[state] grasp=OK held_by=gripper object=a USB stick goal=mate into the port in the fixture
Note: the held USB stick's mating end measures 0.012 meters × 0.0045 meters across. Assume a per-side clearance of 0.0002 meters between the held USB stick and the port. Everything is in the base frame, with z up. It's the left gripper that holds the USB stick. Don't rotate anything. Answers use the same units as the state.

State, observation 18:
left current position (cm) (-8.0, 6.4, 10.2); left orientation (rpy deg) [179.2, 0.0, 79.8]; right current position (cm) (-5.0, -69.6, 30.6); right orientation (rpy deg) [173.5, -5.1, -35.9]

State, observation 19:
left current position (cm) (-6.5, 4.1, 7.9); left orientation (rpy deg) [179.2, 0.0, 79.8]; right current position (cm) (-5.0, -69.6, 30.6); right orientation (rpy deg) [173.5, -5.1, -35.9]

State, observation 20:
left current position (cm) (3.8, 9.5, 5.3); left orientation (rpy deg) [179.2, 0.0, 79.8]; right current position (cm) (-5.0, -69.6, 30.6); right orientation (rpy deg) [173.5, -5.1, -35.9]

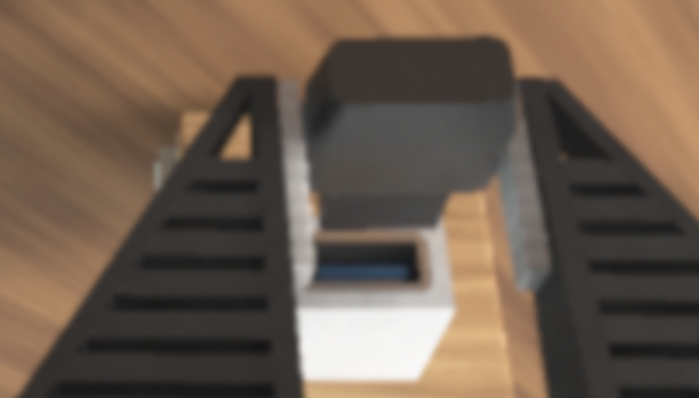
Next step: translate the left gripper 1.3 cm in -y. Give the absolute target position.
(3.8, 8.2, 5.3)
